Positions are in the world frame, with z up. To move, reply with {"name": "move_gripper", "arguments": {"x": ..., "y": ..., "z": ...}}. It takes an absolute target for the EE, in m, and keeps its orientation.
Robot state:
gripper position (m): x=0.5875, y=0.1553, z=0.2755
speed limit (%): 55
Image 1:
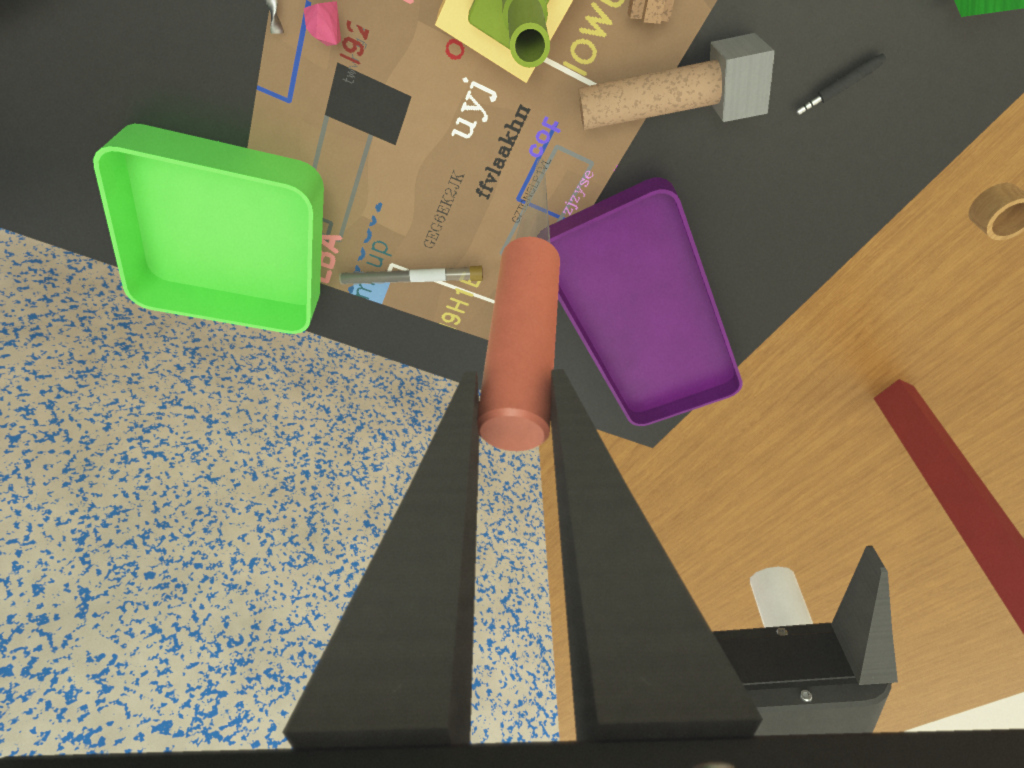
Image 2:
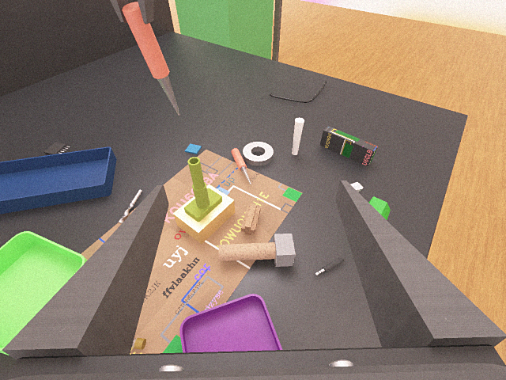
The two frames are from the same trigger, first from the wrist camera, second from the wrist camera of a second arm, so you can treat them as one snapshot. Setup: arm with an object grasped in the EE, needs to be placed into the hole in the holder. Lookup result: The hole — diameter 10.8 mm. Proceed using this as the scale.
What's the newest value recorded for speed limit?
55%

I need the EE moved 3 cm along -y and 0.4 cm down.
{"name": "move_gripper", "arguments": {"x": 0.5875, "y": 0.1253, "z": 0.2715}}
